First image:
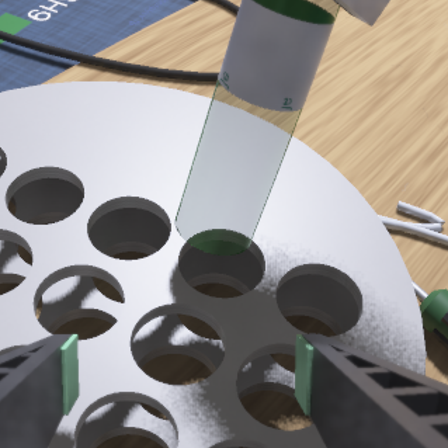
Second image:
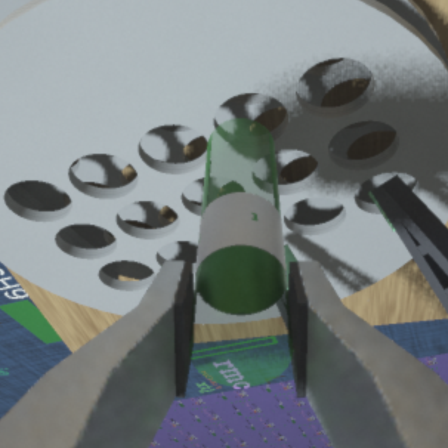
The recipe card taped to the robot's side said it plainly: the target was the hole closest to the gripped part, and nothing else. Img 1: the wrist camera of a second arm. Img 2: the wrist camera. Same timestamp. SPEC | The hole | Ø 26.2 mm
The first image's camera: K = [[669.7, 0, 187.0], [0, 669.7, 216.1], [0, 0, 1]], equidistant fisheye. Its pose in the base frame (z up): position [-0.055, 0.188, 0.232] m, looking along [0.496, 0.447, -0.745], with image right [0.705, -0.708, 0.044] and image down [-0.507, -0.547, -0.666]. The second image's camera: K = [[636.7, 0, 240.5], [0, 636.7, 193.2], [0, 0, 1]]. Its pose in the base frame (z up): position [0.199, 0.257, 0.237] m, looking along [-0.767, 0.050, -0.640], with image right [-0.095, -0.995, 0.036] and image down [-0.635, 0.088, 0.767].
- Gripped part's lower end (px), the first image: [212, 232]
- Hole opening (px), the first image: [221, 262]
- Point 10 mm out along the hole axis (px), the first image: [224, 240]
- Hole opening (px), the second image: [251, 121]
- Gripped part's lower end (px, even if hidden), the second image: [240, 147]
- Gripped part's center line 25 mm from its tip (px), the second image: [240, 186]
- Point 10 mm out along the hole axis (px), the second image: [252, 141]
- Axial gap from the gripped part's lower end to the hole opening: 10.9 mm
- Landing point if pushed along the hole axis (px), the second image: [239, 124]
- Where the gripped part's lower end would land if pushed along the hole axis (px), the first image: [209, 256]
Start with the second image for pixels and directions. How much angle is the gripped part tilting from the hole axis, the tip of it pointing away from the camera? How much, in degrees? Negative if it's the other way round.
17
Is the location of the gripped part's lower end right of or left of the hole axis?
Left
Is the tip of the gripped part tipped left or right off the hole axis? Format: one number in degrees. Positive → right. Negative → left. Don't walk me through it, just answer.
1
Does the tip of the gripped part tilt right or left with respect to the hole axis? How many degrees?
1 degree right
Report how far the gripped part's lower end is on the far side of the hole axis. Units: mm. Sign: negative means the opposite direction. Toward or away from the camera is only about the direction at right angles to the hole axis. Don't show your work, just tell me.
1.2
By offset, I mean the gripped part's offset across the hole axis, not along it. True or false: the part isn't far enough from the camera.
False
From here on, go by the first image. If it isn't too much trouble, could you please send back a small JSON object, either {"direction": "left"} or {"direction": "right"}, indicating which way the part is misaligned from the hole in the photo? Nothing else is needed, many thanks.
{"direction": "left"}
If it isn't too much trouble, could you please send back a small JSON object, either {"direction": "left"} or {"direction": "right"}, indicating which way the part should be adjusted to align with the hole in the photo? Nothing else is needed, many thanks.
{"direction": "right"}
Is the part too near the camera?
No
